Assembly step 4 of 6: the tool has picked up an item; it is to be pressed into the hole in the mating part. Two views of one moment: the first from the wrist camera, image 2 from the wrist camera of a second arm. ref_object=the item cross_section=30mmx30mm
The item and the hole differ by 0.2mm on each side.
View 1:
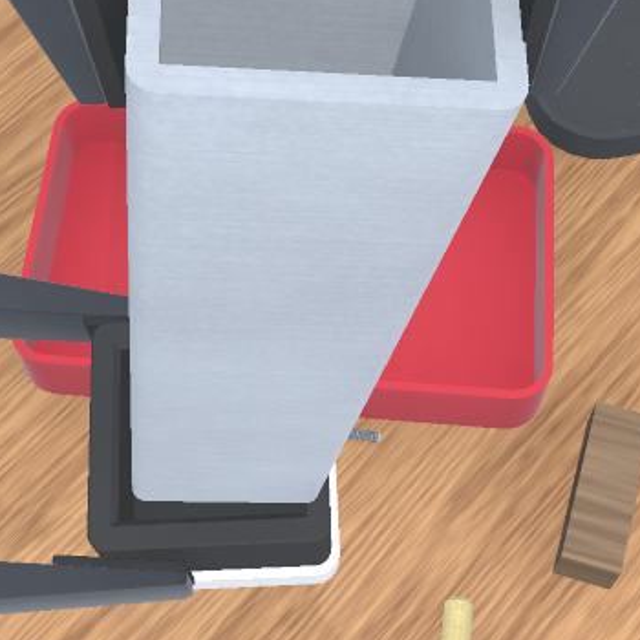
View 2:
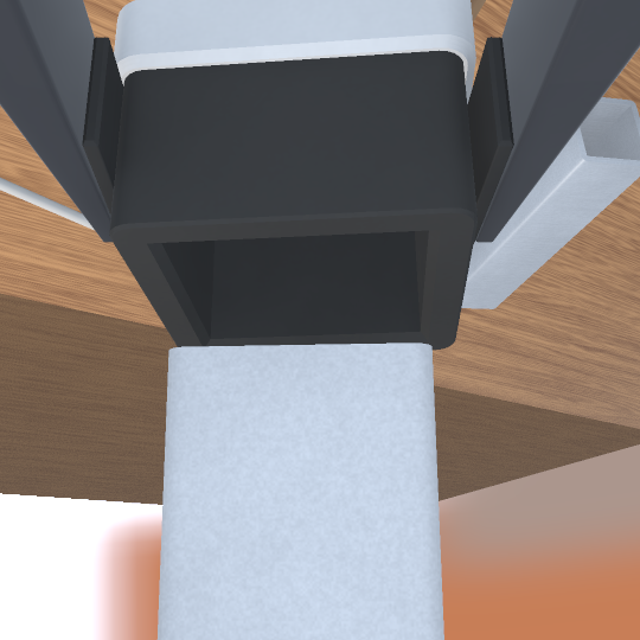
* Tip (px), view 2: (306, 373)
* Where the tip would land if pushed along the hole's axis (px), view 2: (305, 311)
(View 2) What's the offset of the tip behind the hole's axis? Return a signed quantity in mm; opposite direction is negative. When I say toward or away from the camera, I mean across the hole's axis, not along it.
+4.0
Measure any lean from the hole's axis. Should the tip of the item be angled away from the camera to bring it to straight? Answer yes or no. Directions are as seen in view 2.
yes
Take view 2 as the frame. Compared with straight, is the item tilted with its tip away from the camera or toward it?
It's tilted with its tip toward the camera.
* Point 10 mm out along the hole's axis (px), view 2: (304, 372)
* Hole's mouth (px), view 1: (207, 427)
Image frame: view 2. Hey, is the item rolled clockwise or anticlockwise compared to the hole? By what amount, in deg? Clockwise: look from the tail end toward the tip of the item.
Clockwise, 2 deg
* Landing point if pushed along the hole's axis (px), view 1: (230, 427)
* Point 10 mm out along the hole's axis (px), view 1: (202, 409)
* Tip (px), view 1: (227, 411)
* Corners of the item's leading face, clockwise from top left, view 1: (138, 323), (316, 328), (319, 503), (131, 500)
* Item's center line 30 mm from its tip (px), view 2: (306, 619)
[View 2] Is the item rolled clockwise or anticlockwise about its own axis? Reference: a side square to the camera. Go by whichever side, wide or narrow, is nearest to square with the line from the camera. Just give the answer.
Anticlockwise
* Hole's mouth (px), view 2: (304, 298)
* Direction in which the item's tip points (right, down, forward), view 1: [-0.12, 0.39, 0.91]
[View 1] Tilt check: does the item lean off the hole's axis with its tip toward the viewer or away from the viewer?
Away
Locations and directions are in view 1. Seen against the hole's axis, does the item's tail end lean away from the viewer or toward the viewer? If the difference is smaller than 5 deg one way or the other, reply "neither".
neither
